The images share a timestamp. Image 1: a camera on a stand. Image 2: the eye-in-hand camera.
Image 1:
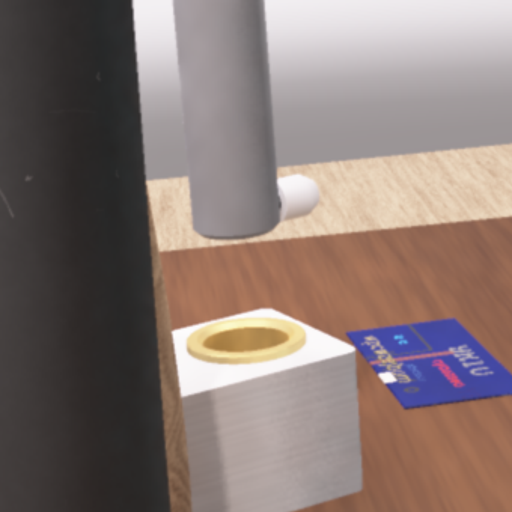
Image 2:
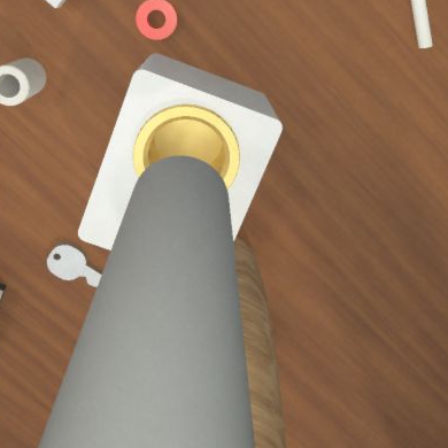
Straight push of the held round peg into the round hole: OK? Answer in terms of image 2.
Yes. It's lined up and straight, so guide it straight in.
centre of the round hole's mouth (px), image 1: x=245, y=335
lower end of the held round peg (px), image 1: x=236, y=229
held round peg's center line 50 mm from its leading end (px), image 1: x=225, y=85
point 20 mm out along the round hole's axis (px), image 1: x=241, y=281
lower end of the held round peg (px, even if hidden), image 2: x=181, y=198
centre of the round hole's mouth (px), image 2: x=186, y=158
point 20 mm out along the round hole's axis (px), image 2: x=184, y=177
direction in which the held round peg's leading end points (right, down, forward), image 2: [0.00, -0.23, 0.97]
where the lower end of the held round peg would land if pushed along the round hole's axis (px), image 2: x=186, y=158
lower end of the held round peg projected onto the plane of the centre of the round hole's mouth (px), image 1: x=245, y=335
